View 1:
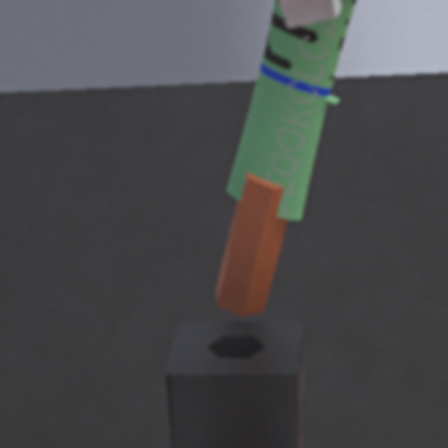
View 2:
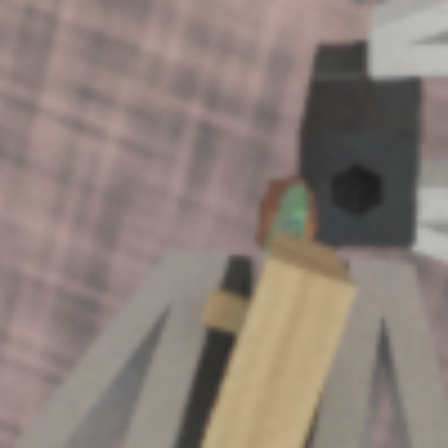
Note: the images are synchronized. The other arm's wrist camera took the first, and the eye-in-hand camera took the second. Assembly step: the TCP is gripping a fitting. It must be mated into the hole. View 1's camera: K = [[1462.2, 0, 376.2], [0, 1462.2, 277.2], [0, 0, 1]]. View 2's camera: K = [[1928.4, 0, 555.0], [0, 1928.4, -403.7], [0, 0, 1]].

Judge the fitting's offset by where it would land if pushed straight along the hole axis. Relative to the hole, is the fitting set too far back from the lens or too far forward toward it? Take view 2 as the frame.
Too far back from the lens, 1.3 mm.

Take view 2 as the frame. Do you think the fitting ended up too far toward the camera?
No

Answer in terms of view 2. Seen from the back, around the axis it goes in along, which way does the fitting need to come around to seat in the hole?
Counterclockwise

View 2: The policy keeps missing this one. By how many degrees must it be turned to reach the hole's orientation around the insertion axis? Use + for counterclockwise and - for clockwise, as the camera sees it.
20°

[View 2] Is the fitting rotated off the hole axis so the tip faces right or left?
left

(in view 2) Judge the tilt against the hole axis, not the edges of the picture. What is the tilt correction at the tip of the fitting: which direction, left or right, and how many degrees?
Right, 2°

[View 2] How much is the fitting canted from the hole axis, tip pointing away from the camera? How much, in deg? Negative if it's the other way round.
15

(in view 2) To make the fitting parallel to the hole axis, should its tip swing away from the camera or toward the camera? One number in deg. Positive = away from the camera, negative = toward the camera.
-15
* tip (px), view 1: (239, 302)
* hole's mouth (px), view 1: (236, 346)
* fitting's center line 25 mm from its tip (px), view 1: (298, 64)
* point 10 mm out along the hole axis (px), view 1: (231, 246)
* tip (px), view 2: (286, 201)
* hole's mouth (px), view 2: (356, 190)
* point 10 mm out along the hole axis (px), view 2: (350, 242)
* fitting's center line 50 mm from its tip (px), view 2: (280, 354)
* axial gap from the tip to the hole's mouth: 1.5 mm
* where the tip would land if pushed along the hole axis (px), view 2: (288, 193)
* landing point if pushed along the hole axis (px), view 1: (239, 317)
